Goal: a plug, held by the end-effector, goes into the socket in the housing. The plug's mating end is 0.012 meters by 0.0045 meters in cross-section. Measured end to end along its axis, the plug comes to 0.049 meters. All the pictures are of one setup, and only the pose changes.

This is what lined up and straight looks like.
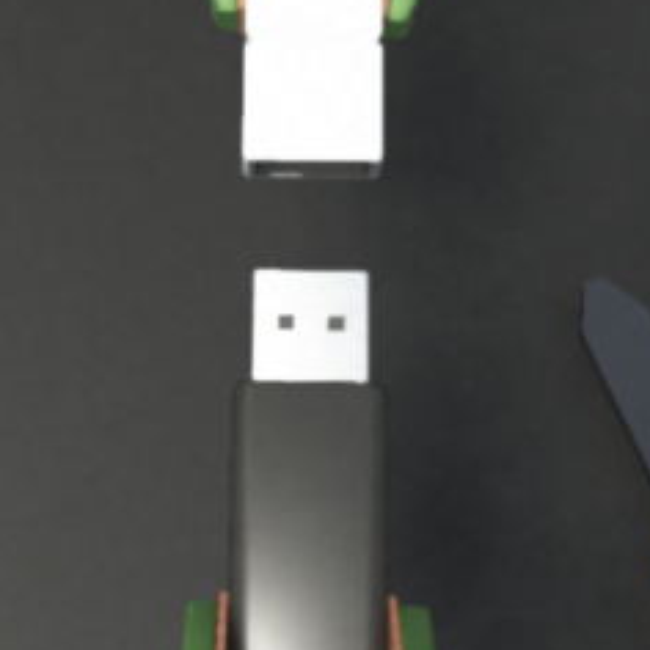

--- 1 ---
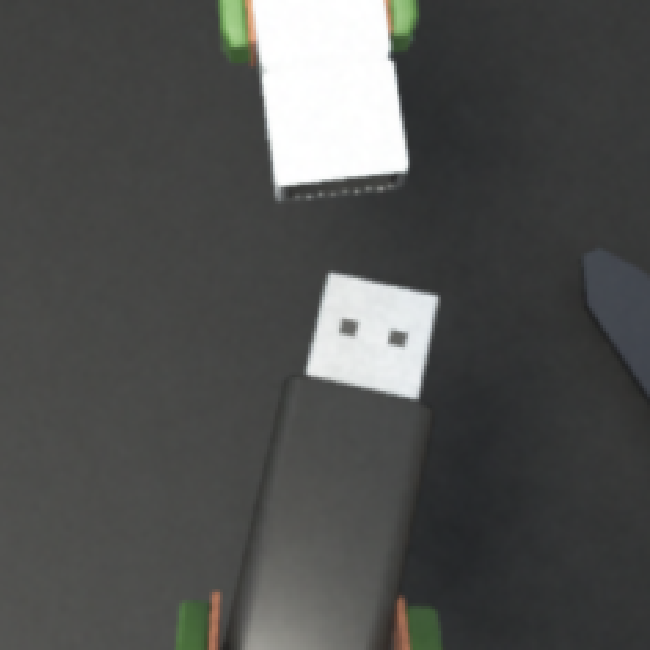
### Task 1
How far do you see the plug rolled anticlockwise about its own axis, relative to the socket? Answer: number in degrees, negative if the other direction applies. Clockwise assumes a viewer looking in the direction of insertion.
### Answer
0

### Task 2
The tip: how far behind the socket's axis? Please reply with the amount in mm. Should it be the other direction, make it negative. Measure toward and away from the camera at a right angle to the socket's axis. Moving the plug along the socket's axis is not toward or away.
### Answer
-5.4

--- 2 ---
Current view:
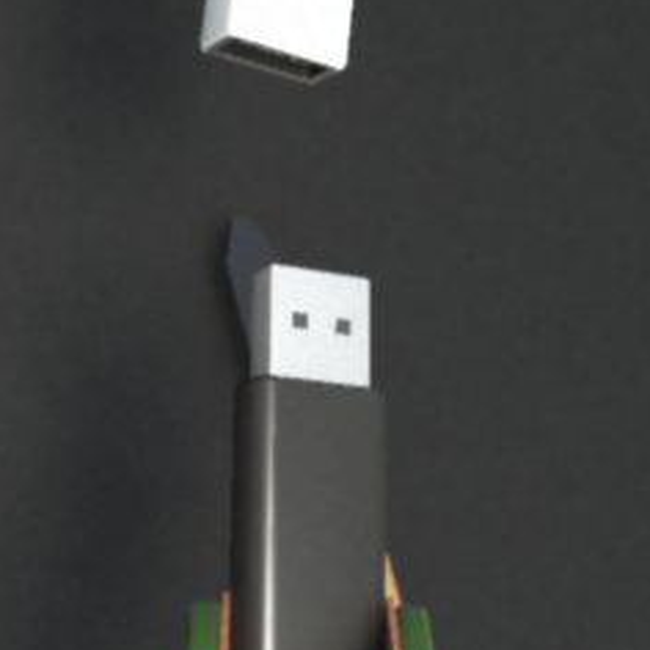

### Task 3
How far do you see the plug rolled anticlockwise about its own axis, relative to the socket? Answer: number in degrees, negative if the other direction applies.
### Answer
1

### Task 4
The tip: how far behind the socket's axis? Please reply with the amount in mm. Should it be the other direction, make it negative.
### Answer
0.3

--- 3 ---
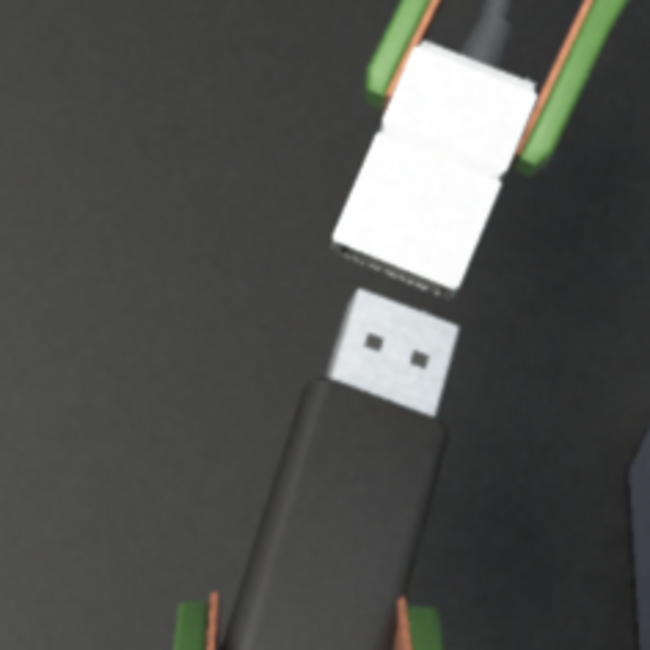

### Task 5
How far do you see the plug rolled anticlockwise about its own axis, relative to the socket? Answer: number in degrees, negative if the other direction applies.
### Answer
-8
